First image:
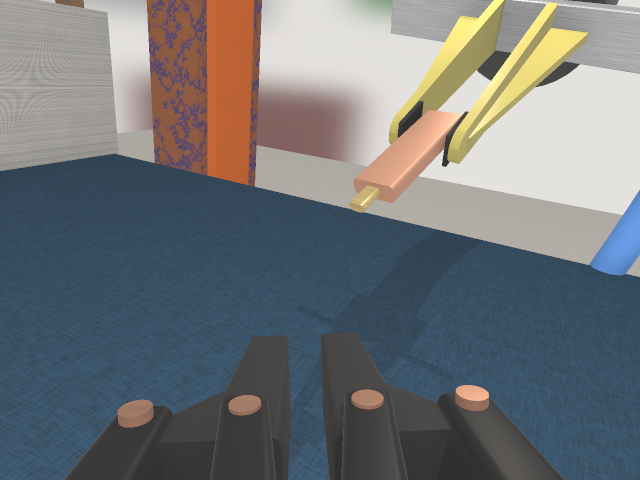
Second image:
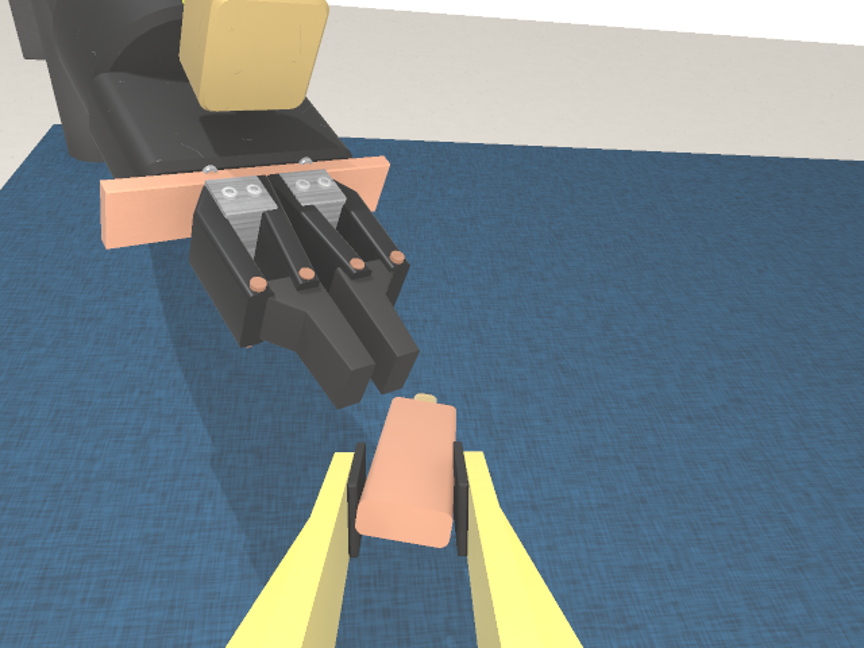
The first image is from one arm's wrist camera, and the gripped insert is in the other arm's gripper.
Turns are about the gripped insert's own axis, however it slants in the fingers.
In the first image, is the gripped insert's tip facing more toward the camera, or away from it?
Toward
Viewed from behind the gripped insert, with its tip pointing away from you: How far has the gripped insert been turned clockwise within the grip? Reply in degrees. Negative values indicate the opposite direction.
9
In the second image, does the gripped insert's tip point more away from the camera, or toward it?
Away
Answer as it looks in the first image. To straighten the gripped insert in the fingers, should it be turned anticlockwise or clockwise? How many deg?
Clockwise, 9 degrees
